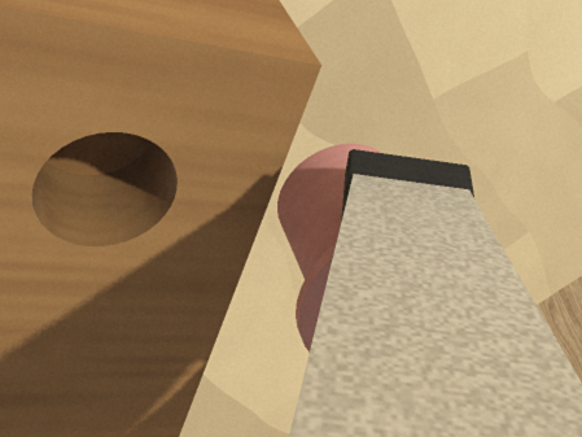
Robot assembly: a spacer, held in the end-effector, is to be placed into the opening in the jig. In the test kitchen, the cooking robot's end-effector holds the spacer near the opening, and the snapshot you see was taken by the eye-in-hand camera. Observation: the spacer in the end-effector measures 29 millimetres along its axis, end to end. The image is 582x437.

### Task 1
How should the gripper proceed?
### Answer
Shift the spacer 40 mm left and 16 mm to the near side. Then slide it straight in.

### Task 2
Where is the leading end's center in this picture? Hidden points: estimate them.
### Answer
(337, 196)

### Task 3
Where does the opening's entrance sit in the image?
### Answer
(107, 191)

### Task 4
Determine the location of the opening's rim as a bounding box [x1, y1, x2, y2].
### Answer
[32, 132, 176, 246]

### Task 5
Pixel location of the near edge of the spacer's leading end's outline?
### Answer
(325, 148)

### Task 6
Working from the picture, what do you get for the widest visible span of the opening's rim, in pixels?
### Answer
147 px

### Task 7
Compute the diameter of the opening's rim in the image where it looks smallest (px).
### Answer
112 px

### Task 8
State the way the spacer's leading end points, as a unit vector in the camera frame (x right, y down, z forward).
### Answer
[-0.37, -0.46, 0.81]

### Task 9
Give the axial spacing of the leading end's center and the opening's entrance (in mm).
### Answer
6 mm

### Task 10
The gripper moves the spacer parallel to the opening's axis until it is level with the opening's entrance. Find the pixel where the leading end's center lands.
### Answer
(328, 179)

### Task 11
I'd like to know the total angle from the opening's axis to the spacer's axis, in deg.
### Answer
0 degrees
